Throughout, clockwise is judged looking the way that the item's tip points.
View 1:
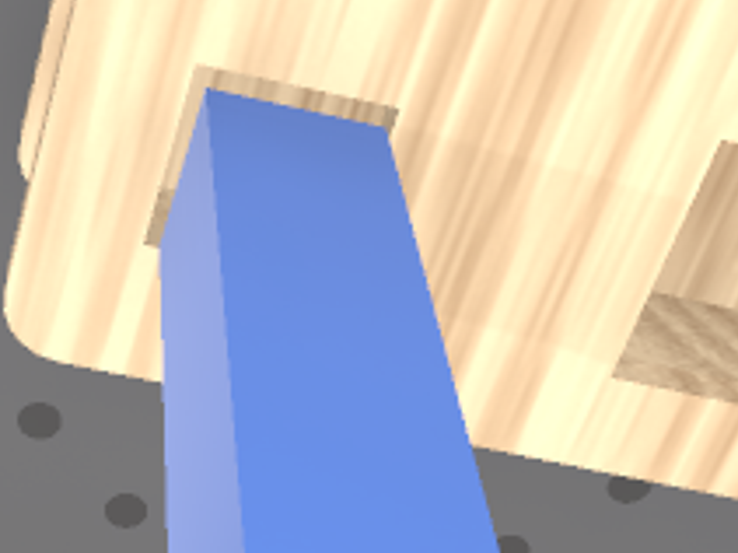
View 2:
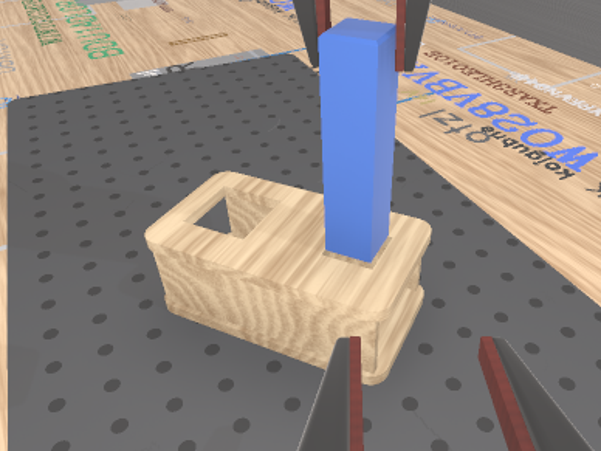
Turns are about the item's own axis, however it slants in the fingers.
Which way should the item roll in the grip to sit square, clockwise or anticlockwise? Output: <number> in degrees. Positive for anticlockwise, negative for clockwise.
13
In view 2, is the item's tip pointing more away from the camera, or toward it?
away
